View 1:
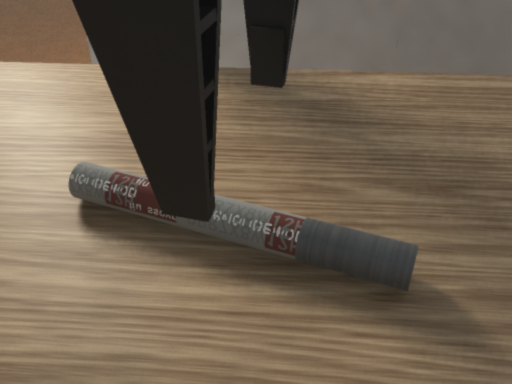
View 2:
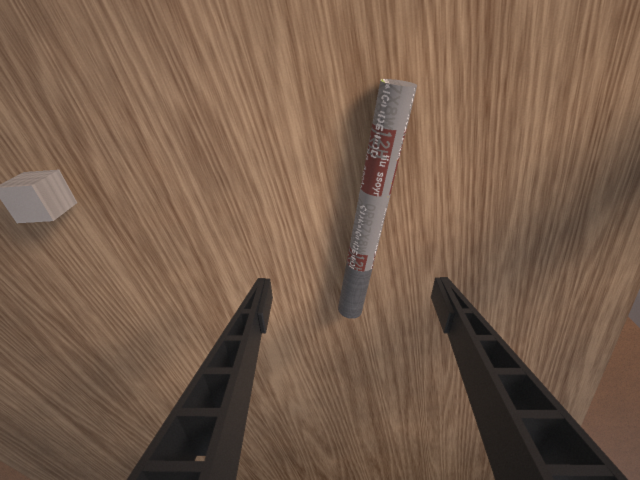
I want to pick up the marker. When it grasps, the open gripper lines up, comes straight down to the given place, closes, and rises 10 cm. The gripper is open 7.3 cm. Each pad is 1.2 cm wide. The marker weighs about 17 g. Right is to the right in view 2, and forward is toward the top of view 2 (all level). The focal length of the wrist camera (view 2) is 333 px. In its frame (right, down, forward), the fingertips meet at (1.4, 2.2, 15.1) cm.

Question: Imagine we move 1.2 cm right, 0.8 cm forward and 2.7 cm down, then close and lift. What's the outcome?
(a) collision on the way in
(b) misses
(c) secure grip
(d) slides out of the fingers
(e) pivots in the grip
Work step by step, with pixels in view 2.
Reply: Open fingertips: (301, 241) and (445, 239)
Their height above the table: 2.7 cm
Way in: clear.
Between the pads: nothing. They close 1.1 cm short of it.
Answer: b
